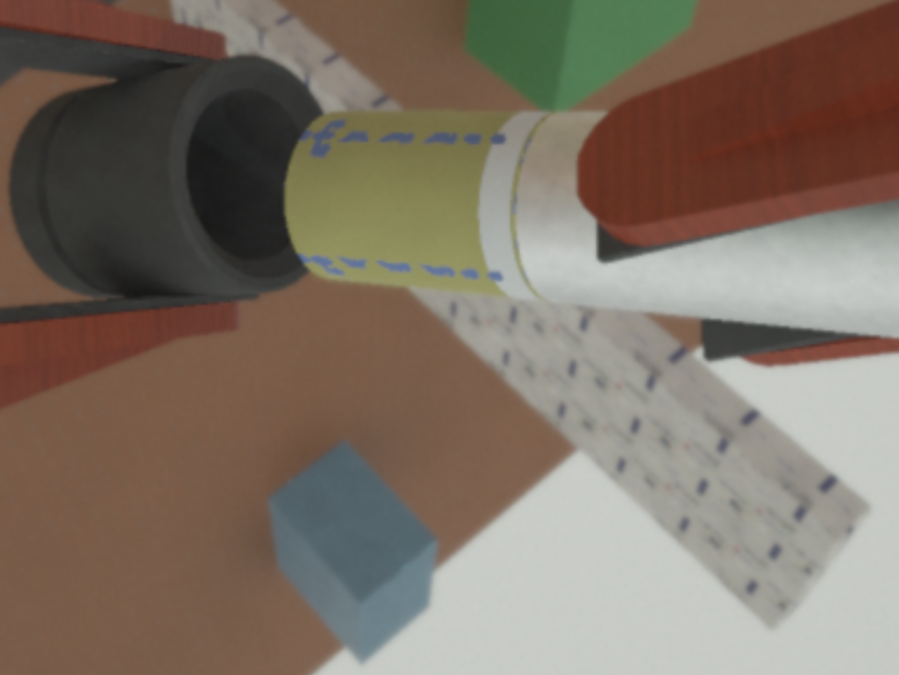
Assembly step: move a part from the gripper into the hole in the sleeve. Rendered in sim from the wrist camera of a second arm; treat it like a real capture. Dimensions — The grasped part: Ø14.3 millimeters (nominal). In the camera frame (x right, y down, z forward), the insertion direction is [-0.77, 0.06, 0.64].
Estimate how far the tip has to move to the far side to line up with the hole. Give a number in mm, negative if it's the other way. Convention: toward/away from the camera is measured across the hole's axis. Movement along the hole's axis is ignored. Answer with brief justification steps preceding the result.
Tip at [335, 195], hole at [264, 173]
Gap along the axis ≈ 4.8 mm
Pushed straight in, it lands at [294, 199]
Its miss has a component of 26.8 px to the far side
Scale that way ≈ 8.07 px/mm
Offset = 26.8 / 8.07 = 3.3 mm
Final answer: -3.3
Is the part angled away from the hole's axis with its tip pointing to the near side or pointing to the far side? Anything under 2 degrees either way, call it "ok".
near side
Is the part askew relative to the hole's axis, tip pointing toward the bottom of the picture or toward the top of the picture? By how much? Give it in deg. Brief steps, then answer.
Tip at [335, 195]
30 mm back along its center line: [671, 212]
If it were straight, that would be at [657, 164]
The difference has a component of 50.9 px toward the bottom of the picture
At about 14.24 px/mm, that's 50.9 / 14.24 = 3.6 mm
Its tail end leans asin(3.6 / 30) = 7° that way, so its tip points toward the top of the picture
Final answer: up, 7 degrees
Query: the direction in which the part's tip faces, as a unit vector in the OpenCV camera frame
[-0.82, -0.05, 0.58]
